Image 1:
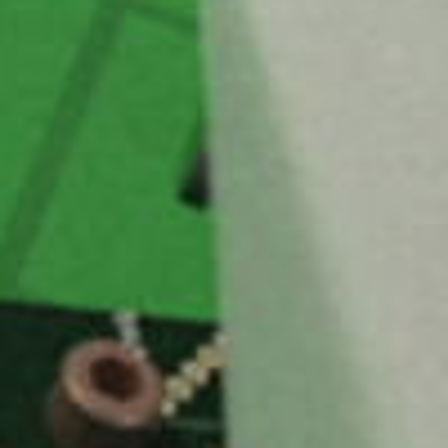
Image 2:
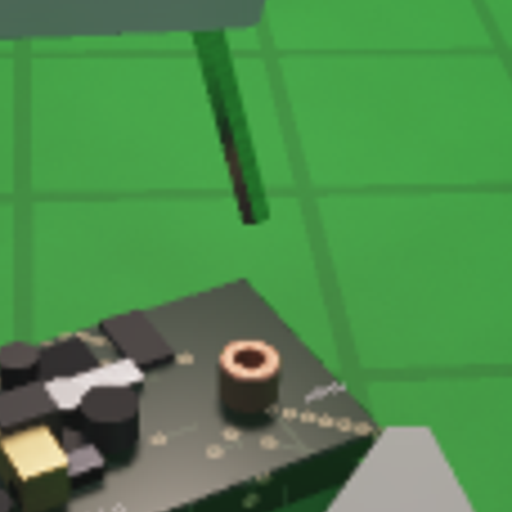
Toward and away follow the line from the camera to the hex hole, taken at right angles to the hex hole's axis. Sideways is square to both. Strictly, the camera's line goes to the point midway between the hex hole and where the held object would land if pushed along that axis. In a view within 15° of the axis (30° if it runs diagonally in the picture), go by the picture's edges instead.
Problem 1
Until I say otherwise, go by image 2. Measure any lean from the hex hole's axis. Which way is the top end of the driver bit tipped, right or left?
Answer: It's tipped left.
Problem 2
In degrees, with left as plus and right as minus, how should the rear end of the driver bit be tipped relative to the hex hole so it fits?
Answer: -15°
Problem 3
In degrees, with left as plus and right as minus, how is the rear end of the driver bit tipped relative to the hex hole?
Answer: +15°
